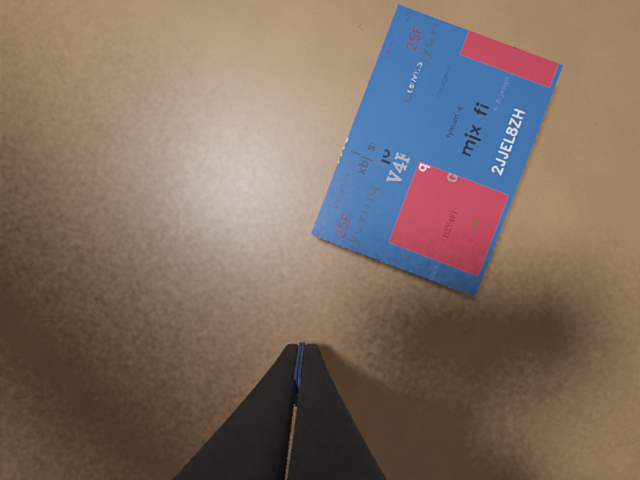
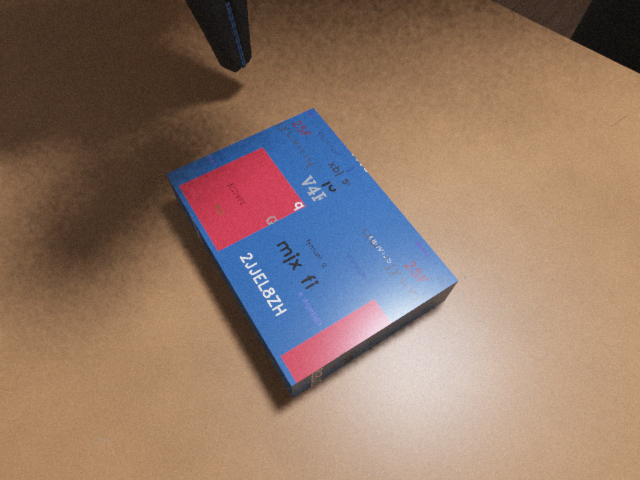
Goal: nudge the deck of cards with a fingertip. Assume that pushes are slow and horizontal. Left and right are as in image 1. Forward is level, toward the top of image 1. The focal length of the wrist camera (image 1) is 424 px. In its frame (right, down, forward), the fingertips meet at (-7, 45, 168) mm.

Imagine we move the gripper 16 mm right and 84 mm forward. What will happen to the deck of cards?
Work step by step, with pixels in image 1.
The push goes from (302, 354) to (342, 141).
In image 1, it goes mostly up.
The center of mass is at (430, 155). Projected to the push's height, it's at (433, 152).
The push's line passes left of the center of mass.
Pushing up, left of the center of mass, turns it clockwise.
Answer: It slides, and turns clockwise by about 30° (seen from above).

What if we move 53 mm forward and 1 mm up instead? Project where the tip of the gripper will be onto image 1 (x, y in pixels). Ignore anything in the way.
(302, 220)
